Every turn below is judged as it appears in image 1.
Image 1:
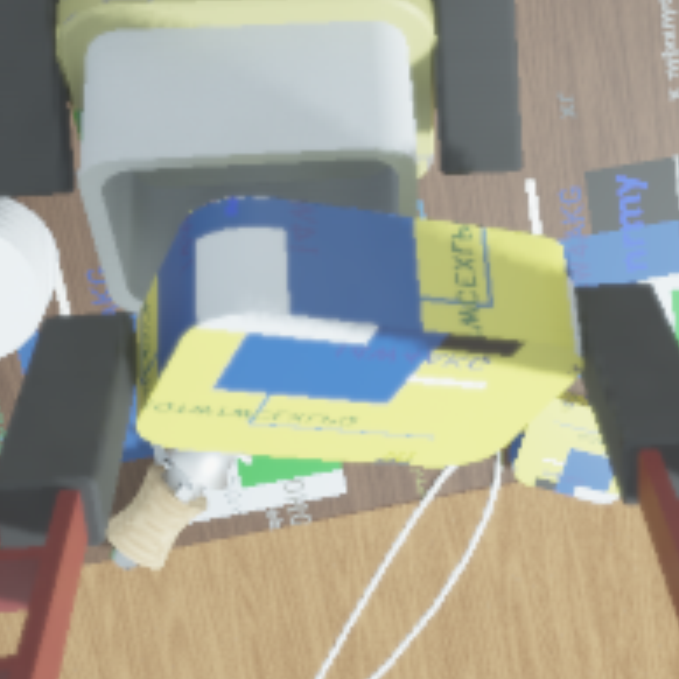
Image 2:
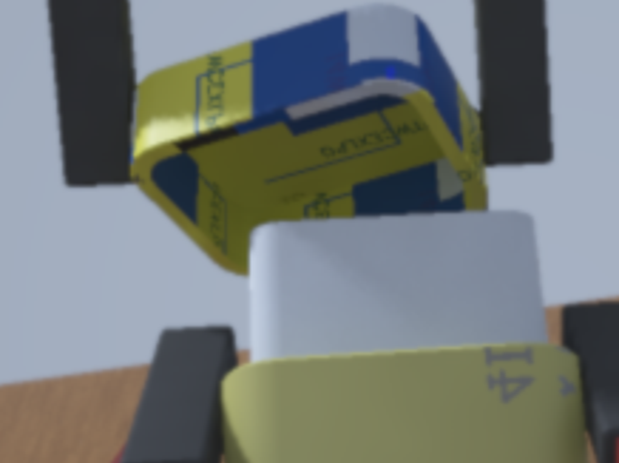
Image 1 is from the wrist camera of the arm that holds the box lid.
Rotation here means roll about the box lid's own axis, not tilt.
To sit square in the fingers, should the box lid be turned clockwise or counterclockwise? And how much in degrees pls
Counterclockwise, 21°
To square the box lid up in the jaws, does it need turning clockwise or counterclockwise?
Counterclockwise
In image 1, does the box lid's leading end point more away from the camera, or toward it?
Away
